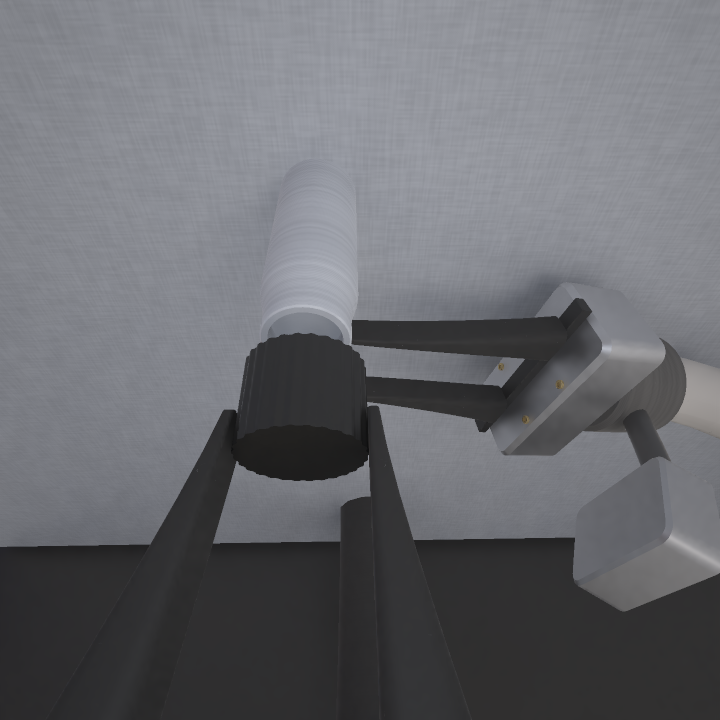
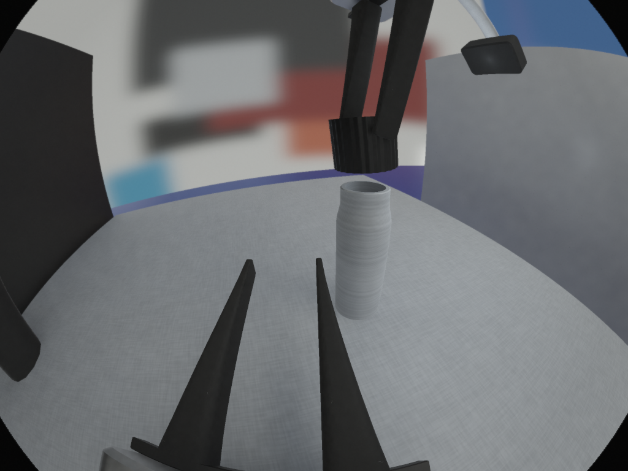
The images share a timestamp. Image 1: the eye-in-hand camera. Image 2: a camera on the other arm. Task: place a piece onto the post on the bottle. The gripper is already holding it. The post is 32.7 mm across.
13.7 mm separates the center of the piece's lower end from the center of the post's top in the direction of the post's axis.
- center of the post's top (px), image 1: (305, 340)
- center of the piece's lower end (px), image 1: (306, 370)
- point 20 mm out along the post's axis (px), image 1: (301, 384)
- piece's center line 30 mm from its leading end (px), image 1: (301, 454)
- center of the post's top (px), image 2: (365, 186)
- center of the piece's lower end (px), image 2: (366, 165)
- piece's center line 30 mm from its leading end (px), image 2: (362, 117)
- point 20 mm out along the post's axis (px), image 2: (366, 155)
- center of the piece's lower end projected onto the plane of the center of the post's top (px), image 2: (365, 186)
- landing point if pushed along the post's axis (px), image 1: (308, 341)

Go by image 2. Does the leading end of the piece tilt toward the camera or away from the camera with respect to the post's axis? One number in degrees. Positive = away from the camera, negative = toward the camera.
3.0

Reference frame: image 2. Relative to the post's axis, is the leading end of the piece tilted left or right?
right

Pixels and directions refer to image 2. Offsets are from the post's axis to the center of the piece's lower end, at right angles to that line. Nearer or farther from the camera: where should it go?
farther

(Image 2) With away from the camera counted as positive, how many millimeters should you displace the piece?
1.0 mm
